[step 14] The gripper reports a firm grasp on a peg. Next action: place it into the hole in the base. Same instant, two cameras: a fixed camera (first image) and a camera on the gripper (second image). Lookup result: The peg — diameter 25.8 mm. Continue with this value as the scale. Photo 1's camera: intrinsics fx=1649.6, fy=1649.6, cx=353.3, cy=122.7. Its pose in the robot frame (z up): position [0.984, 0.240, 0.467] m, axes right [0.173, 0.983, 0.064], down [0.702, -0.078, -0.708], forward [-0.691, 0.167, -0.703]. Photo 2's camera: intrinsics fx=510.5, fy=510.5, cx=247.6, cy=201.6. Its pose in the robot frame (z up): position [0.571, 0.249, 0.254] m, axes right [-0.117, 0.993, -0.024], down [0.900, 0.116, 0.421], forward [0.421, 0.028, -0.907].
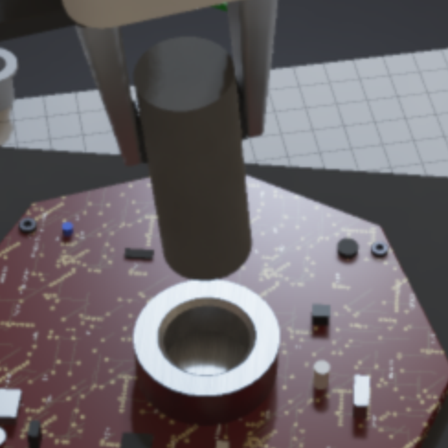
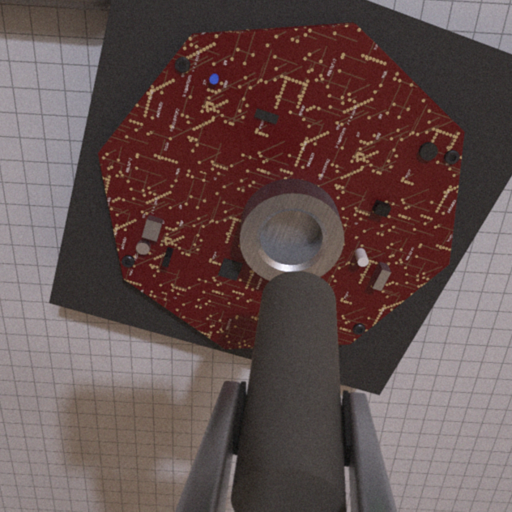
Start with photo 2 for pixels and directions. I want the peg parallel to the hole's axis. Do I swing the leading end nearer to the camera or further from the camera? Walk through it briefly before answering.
If it were straight, the peg would be seen about 36° from end-on
It's seen about 38° from end-on
Its rear end leans 38 - 36 = 2° further from the camera, so its leading end points nearer to the camera
Answer: Further
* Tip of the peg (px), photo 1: (207, 245)
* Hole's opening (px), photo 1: (206, 335)
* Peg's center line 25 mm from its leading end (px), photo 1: (199, 190)
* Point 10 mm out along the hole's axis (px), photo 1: (206, 315)
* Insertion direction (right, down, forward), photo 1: [-0.06, 0.71, 0.70]
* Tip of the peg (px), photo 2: (298, 301)
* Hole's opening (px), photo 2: (291, 240)
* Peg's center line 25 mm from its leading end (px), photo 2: (295, 353)
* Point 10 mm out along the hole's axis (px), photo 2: (293, 253)
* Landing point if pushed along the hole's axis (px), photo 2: (291, 241)
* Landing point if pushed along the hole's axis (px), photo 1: (207, 336)
